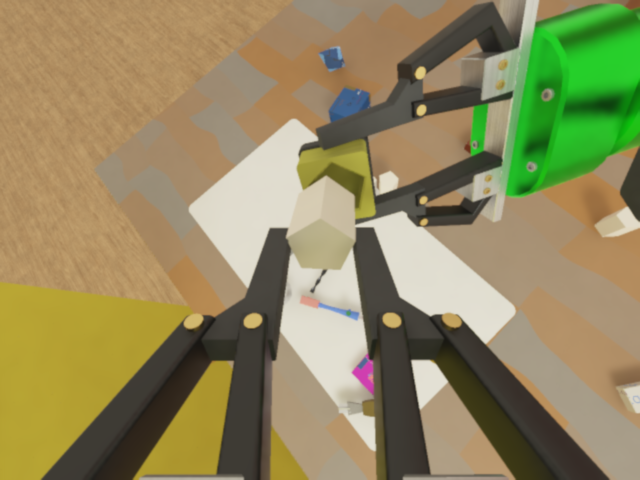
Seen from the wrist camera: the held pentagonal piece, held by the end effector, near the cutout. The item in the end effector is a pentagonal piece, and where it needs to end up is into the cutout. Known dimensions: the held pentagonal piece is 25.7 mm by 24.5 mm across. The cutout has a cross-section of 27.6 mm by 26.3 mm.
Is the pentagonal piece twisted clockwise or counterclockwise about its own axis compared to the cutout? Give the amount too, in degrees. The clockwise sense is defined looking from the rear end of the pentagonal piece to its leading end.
13° clockwise

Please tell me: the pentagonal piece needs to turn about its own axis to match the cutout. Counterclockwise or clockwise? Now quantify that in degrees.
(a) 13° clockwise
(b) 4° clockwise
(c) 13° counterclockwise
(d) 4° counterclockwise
c

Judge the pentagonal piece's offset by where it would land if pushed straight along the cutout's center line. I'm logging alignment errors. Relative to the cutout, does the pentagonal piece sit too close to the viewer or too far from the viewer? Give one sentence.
It sits too far from the viewer.

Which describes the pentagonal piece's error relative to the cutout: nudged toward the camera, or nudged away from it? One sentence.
It's nudged away from the camera.
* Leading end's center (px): [326, 202]
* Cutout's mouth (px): [337, 191]
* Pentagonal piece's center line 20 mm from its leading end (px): [323, 226]
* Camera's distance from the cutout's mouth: 13.8 cm
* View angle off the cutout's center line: 28°
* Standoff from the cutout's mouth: 7 mm
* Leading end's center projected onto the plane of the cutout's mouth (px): [327, 195]
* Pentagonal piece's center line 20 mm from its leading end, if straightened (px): [323, 226]
